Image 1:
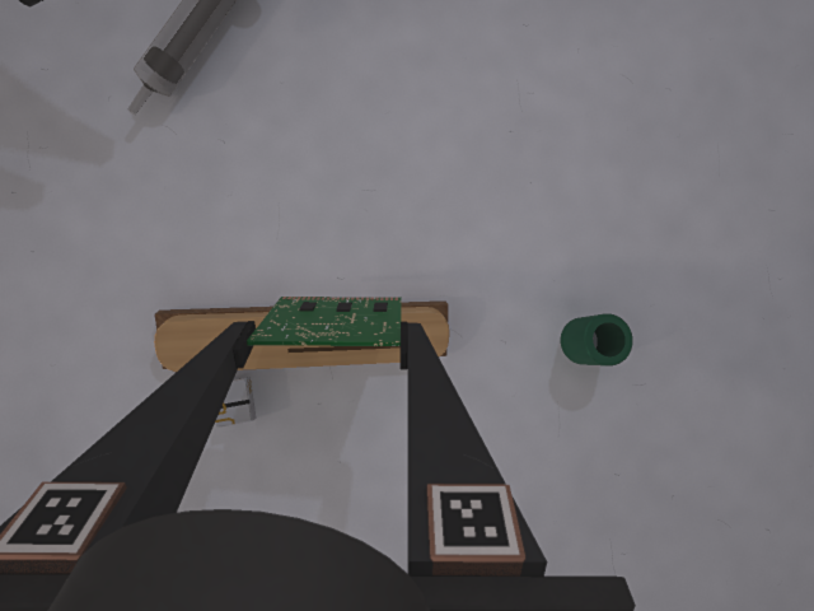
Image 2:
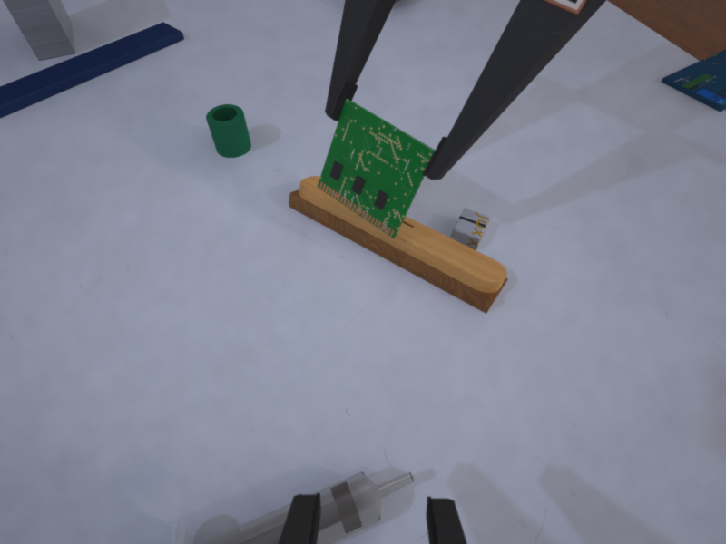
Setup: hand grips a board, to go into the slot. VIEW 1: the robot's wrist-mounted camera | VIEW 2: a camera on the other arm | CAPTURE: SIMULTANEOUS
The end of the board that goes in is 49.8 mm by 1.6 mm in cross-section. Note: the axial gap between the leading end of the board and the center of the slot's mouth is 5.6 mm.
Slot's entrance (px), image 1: [346, 348]
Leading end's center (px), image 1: [341, 298]
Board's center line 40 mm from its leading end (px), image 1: [326, 335]
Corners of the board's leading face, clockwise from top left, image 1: [282, 296], [400, 297], [400, 300], [282, 300]
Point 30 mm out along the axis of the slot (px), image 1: [347, 377]
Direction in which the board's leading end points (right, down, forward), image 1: [0.00, -0.32, 0.95]
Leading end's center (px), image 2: [354, 211]
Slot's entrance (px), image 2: [374, 207]
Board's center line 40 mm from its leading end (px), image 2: [383, 138]
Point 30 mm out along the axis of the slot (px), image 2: [388, 156]
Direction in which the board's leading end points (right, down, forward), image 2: [-0.34, 0.75, 0.57]
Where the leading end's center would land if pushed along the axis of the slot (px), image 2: [352, 221]
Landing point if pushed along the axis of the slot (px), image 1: [341, 295]
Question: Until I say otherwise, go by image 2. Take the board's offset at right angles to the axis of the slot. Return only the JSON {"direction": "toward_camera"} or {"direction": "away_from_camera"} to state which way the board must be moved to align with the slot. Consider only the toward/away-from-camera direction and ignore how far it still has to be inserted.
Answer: {"direction": "away_from_camera"}
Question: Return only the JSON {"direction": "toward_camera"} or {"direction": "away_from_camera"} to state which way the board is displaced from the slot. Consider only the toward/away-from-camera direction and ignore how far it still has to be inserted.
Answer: {"direction": "toward_camera"}
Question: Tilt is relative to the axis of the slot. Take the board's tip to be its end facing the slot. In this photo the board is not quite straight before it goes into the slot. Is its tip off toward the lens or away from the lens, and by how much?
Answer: Away from the lens, 2°
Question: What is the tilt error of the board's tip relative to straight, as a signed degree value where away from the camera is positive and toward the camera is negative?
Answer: +2°
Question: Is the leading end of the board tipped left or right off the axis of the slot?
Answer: Left
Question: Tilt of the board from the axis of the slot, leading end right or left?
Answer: Left
